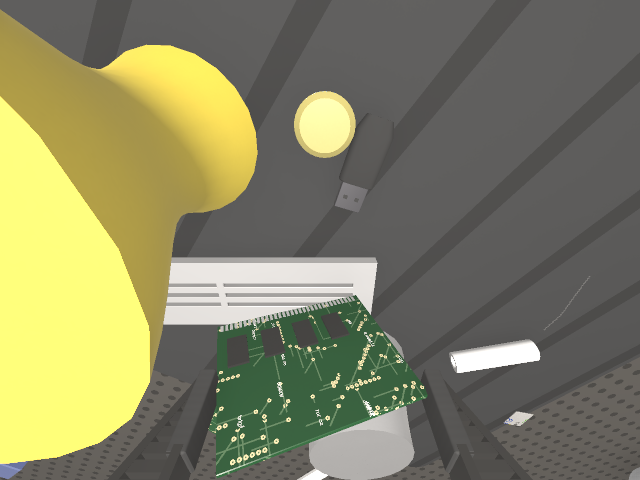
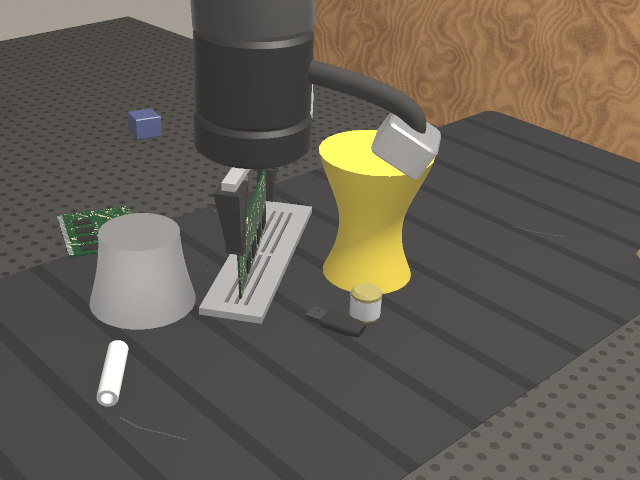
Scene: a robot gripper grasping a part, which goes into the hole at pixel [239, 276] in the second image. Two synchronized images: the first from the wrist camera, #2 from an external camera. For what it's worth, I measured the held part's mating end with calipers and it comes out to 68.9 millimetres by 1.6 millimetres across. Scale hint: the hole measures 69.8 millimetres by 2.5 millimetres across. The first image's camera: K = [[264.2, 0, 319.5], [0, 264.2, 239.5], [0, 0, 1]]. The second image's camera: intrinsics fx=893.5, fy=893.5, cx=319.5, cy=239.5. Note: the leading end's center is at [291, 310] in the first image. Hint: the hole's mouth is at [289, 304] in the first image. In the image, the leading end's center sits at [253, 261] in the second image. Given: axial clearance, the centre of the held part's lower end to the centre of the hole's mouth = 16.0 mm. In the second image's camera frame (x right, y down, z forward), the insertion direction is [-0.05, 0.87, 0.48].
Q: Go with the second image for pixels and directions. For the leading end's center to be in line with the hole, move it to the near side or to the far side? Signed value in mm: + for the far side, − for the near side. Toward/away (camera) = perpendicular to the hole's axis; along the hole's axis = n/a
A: 6.0

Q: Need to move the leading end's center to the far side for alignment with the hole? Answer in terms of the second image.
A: yes

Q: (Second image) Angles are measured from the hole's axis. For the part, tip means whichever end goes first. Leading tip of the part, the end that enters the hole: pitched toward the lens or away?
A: Away

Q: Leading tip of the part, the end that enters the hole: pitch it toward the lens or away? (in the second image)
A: Toward the lens
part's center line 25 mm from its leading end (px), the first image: [306, 349]
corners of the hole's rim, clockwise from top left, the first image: [228, 303], [350, 303], [350, 306], [228, 306]
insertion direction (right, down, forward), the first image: [0.00, -0.48, 0.88]
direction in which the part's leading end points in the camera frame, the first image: [-0.32, -0.41, 0.85]
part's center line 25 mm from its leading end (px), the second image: [252, 237]
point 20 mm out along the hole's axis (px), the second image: [239, 252]
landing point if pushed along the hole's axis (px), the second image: [253, 280]
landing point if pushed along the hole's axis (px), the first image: [294, 289]
